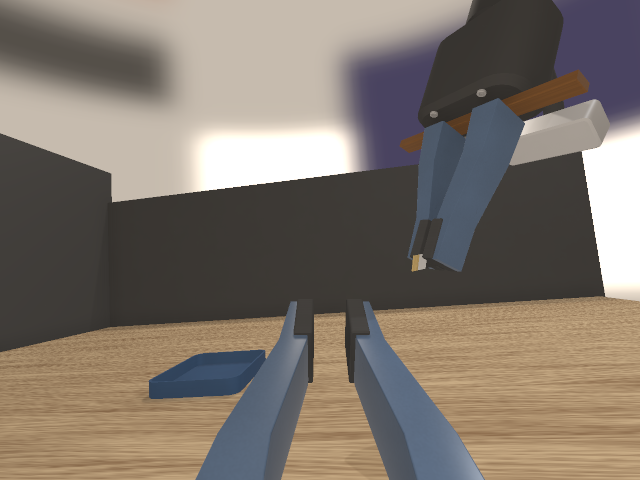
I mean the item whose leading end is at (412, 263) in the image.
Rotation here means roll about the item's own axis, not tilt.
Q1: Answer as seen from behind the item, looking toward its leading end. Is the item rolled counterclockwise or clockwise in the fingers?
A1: counterclockwise

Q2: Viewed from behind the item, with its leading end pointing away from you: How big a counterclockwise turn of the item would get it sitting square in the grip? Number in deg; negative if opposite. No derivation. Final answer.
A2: -15.4

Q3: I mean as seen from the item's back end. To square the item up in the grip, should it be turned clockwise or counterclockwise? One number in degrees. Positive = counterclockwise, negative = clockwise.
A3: -15.4

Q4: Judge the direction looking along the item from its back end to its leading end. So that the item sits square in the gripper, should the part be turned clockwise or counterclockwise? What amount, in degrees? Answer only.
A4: 15.4 degrees clockwise
